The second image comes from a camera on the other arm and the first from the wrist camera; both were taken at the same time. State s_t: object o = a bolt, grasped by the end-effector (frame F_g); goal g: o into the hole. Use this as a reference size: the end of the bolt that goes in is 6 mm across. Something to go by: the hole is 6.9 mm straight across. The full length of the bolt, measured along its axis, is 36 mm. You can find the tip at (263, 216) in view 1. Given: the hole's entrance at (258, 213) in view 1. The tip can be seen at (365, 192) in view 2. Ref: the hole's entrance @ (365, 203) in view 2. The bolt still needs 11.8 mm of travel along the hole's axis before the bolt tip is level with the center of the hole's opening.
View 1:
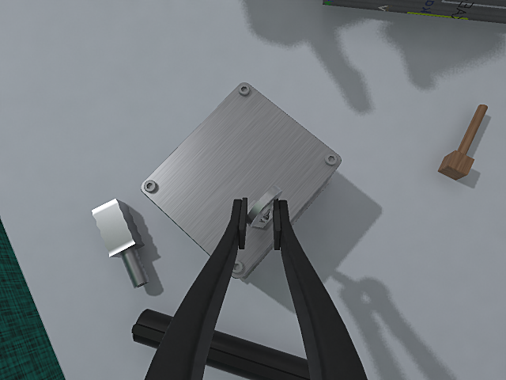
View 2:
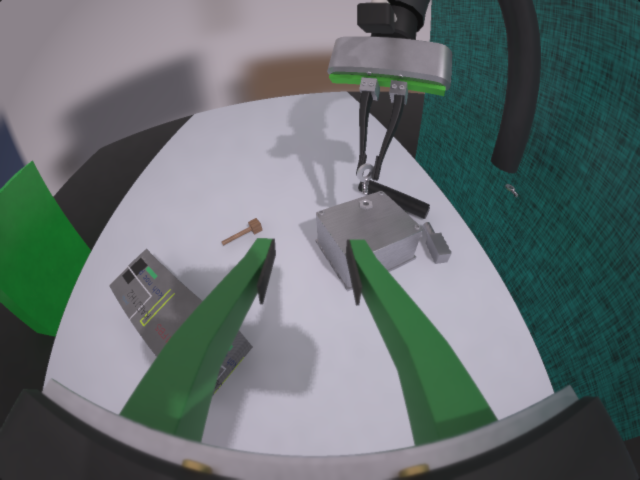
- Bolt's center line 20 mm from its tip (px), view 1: (263, 208)
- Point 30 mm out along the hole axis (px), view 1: (256, 203)
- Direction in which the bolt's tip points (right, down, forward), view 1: [0.02, 0.26, 0.97]
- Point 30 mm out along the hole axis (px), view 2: (367, 180)
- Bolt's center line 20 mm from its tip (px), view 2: (365, 177)
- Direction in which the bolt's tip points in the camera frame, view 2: [0.08, 0.67, 0.73]
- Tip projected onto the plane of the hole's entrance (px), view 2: (364, 201)
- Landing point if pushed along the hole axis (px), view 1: (263, 220)
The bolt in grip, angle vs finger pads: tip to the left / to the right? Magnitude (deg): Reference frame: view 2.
0°
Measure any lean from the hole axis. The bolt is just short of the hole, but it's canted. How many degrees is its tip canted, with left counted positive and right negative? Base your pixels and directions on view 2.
-2°
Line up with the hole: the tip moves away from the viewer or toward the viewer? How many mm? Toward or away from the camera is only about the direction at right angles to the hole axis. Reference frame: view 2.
3.8 mm toward
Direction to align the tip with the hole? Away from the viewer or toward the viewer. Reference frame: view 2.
Toward
